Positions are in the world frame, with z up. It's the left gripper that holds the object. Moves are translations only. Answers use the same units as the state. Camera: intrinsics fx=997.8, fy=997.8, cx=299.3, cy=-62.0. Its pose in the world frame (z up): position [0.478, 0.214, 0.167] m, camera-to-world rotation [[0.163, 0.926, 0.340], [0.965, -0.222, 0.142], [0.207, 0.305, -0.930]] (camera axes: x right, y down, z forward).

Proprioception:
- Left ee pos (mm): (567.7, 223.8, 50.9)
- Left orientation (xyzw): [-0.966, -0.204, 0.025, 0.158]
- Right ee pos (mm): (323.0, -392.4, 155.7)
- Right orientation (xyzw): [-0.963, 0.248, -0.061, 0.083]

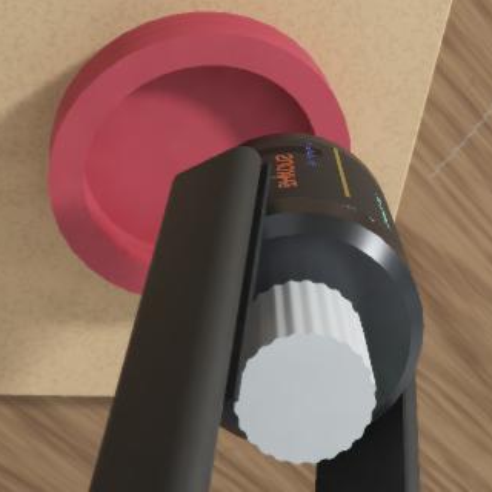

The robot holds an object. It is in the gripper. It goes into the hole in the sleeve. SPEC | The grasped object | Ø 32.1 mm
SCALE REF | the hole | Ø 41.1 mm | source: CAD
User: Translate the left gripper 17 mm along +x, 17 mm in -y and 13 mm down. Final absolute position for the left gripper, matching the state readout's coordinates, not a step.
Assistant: (584.7, 206.8, 37.9)
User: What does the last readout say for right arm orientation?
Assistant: [-0.963, 0.248, -0.061, 0.083]
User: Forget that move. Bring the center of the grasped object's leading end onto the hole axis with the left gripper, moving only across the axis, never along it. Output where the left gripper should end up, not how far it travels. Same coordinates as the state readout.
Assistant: (567.1, 213.2, 50.9)
